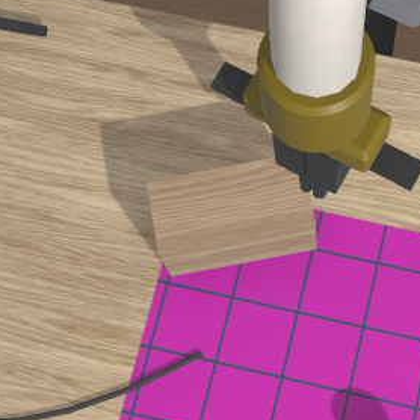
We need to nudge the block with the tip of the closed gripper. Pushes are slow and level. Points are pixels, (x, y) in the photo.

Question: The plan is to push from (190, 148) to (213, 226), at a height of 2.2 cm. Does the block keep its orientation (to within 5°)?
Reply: No
